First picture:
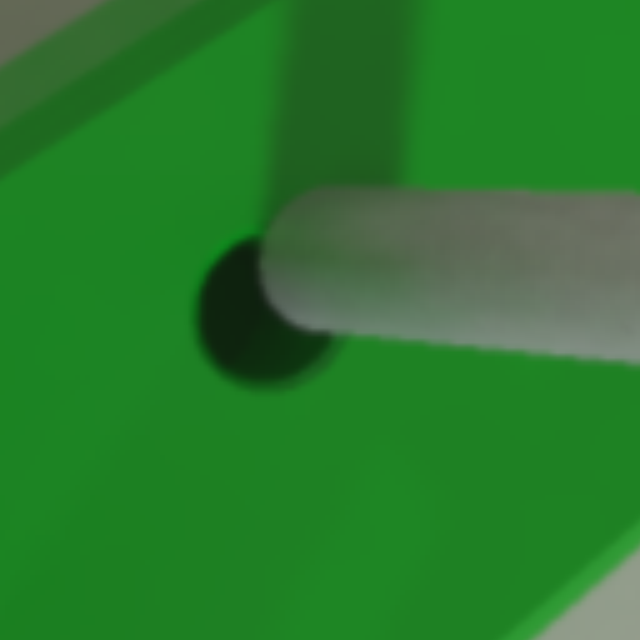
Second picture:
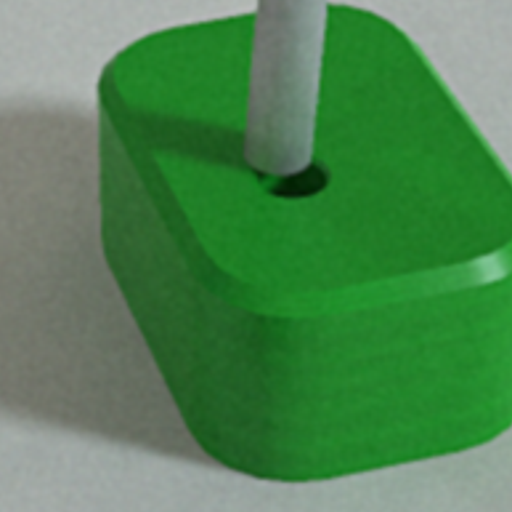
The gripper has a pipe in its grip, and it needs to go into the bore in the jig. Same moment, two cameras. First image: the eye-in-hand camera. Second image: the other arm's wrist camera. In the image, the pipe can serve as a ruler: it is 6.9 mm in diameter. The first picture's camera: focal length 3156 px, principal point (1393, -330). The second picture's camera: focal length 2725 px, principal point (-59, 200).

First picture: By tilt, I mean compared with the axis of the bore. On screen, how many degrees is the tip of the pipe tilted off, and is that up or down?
3.6°, up
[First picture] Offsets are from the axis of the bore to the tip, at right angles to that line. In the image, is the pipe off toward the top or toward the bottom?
Top
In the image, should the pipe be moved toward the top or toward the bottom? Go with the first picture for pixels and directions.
Bottom
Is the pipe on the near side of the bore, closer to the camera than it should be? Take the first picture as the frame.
No
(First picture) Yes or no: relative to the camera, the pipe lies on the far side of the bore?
Yes
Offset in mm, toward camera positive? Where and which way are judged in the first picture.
-2.6 mm
